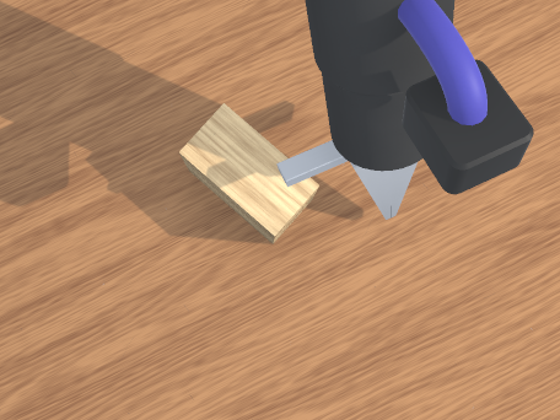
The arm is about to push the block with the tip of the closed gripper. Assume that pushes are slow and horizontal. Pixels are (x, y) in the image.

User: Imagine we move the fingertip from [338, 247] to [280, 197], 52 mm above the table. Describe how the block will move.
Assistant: It slides along with almost no turn.
